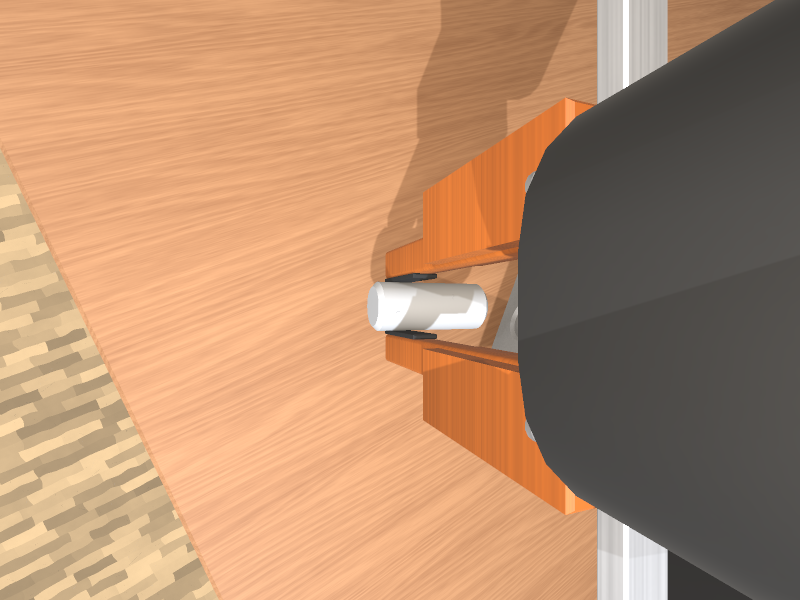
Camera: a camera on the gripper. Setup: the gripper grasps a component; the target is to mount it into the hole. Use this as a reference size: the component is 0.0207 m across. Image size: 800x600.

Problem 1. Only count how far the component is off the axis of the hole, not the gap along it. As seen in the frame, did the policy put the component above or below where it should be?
Below
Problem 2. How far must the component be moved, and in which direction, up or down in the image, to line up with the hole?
6.9 mm up
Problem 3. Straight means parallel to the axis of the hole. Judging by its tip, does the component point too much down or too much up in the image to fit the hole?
up
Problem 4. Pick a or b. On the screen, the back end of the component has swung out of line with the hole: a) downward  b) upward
a
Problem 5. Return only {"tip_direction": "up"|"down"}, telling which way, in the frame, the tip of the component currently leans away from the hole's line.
{"tip_direction": "up"}
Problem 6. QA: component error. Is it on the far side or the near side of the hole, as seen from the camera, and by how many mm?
Far side, 2.1 mm
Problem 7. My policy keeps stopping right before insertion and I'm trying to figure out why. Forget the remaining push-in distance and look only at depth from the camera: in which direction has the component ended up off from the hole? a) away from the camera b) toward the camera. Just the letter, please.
a
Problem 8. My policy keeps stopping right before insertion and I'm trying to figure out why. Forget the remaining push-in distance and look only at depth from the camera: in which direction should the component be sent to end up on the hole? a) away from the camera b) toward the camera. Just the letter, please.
b
